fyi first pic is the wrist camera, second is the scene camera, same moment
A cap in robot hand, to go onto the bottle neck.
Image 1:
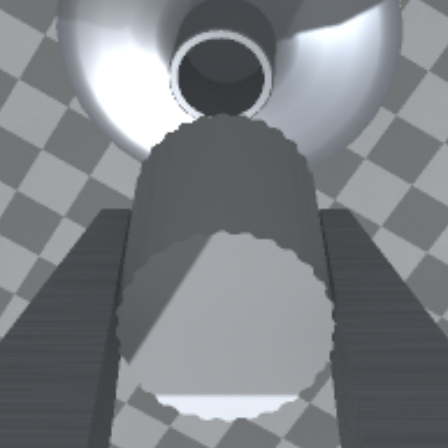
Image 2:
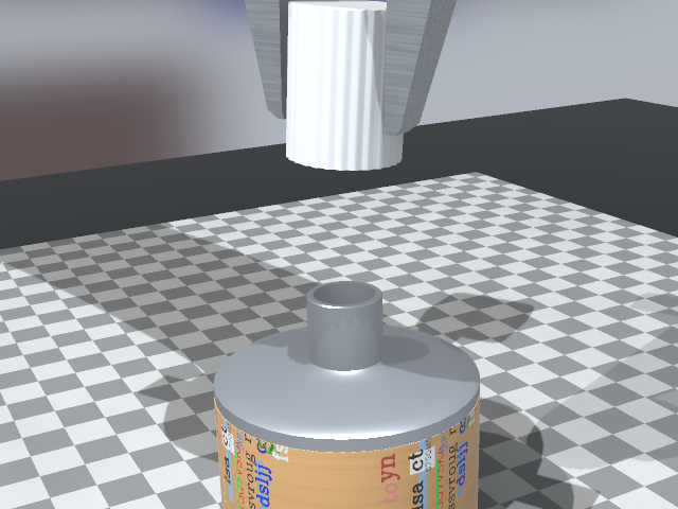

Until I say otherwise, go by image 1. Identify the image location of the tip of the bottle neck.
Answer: (220, 78)
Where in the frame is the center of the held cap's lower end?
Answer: (225, 195)
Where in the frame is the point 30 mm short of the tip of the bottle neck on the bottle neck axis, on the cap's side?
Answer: (206, 163)
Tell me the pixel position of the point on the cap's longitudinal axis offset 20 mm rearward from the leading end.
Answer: (225, 273)
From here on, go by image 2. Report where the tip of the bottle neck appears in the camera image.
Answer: (344, 293)
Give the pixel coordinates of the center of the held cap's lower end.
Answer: (343, 156)
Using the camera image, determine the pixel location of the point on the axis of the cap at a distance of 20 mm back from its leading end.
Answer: (347, 62)
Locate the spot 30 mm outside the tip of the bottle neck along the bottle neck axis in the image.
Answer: (340, 165)
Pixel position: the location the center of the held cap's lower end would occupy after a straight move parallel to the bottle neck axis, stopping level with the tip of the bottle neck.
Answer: (347, 299)
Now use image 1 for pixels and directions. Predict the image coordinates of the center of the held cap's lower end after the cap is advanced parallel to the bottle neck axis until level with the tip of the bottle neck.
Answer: (237, 97)
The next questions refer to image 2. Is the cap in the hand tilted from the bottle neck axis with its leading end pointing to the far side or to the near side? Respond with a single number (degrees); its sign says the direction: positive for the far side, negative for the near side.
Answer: +1
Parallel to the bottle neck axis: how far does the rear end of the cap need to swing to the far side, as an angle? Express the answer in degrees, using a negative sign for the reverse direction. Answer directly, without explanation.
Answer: +1
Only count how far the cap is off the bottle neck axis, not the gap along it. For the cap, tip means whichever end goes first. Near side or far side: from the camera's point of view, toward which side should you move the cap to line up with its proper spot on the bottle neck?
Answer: Far side
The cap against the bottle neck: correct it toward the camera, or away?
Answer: away
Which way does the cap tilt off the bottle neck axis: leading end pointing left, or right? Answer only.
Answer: left
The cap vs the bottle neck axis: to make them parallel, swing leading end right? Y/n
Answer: yes
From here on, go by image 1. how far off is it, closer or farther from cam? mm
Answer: farther, 2.9 mm
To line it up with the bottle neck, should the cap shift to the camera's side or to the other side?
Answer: the camera's side
